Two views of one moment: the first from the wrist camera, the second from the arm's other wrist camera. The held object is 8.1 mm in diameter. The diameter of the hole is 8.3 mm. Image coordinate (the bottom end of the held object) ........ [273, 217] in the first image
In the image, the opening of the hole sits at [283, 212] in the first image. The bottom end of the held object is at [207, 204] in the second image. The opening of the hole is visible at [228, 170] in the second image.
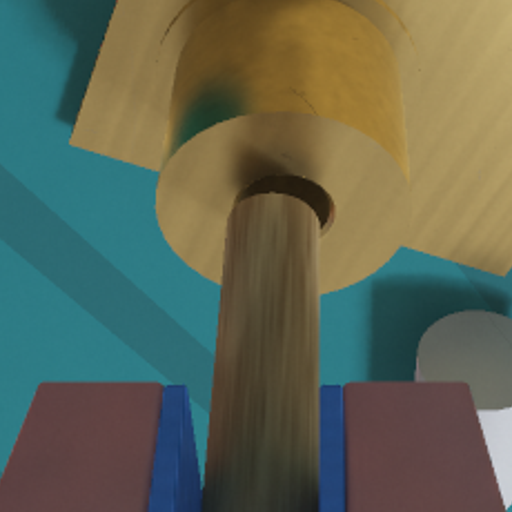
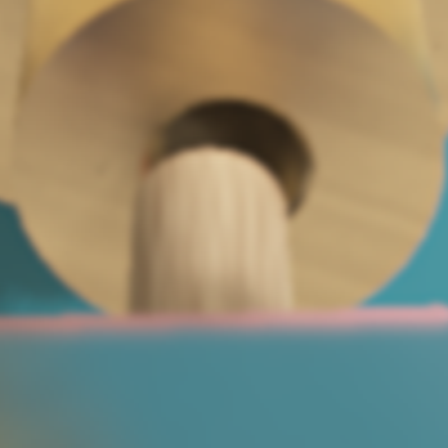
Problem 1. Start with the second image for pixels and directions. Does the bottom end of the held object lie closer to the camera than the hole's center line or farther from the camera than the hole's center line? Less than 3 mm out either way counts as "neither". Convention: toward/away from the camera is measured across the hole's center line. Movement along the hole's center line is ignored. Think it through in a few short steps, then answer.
The second image: tip at [207, 204], hole at [228, 170]
The first image: tip at [273, 217], hole at [283, 212]
Let g be the gap along the axis, d the offset away from the second image's camera, and s the offset to the right in the second image
s ≈ -1.1 mm
In the second image it looks 1.7 mm out along the axis: 0.54 g + 0.84 d + 0.01 s = 1.7
In the first image it looks 0.5 mm out along the axis: 0.69 g + 0.04 d + 0.72 s = 0.5
Solving: g = 1.8 mm, d = 0.9 mm
=> neither

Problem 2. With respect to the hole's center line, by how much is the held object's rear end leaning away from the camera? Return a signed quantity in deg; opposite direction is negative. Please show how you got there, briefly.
If it were straight, the held object would be seen about 34° from end-on
It's seen about 34° from end-on
Its rear end leans 34 - 34 = 0°
=> 0
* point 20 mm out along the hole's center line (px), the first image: [277, 394]
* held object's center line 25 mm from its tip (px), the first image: [262, 463]
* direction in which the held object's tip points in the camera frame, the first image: [0.00, -0.70, 0.72]
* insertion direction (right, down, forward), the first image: [0.00, -0.70, 0.72]
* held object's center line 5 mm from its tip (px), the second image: [208, 259]
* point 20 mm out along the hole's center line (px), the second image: [236, 411]
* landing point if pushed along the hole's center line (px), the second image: [207, 184]
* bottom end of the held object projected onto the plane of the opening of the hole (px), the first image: [274, 203]

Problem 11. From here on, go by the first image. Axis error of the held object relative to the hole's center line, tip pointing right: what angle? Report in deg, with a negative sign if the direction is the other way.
0
